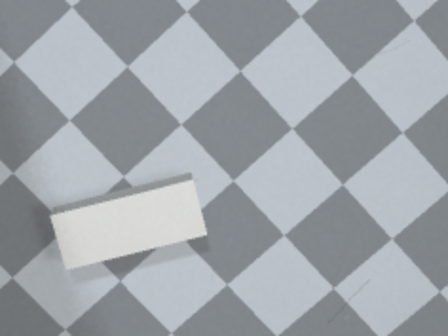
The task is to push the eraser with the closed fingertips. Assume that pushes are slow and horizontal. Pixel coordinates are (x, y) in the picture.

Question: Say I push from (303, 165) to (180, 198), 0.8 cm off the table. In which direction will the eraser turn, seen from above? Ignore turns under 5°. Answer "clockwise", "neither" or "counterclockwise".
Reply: neither
